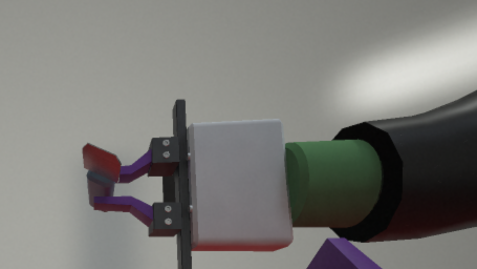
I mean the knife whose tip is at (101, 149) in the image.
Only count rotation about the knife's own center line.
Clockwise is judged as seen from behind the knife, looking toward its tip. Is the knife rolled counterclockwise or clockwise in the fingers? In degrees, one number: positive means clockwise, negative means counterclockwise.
-27
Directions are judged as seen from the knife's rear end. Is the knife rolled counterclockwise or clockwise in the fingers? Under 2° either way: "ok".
Counterclockwise
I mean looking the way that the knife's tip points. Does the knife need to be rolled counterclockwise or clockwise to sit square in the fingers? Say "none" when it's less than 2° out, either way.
Clockwise
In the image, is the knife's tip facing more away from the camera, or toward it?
Toward
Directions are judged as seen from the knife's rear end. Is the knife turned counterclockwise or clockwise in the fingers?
Counterclockwise
